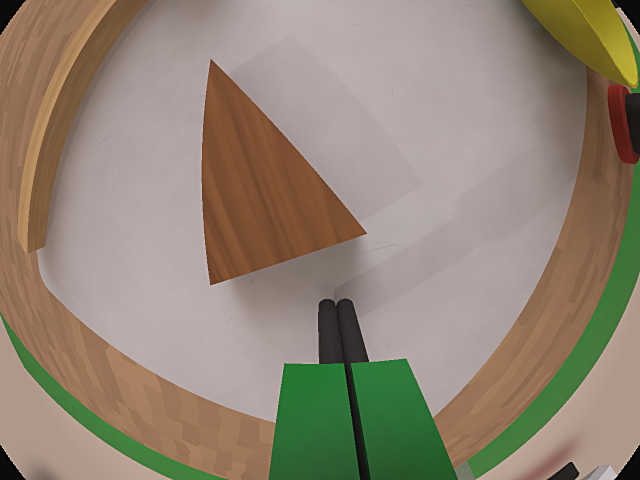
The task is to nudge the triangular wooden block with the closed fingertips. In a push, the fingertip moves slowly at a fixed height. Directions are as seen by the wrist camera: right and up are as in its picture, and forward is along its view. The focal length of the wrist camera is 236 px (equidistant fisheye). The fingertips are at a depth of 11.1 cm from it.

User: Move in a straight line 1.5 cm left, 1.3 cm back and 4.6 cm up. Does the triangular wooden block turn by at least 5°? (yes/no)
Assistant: yes

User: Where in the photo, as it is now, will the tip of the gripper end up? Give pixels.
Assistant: (301, 217)

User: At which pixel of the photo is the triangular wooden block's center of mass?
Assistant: (259, 188)

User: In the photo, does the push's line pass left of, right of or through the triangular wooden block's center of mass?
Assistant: Right of it
